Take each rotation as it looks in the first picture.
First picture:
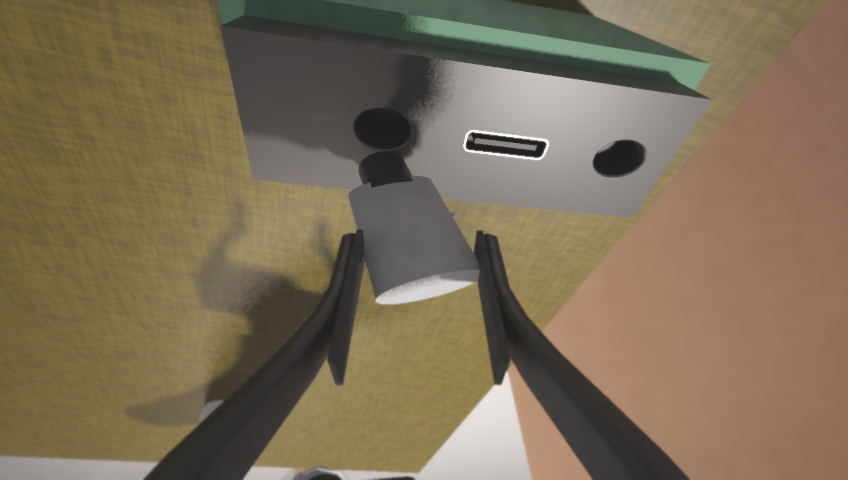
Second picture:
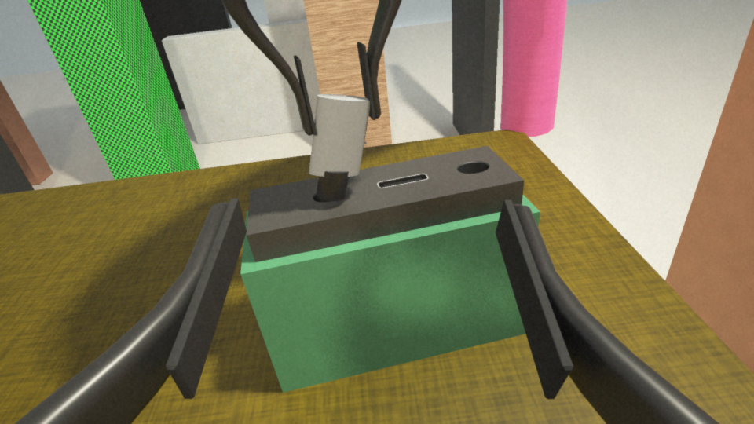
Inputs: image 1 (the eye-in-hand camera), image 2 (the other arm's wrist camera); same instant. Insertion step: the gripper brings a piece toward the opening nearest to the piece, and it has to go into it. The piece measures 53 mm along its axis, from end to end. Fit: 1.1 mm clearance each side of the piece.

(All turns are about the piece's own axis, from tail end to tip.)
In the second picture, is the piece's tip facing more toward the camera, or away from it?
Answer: away
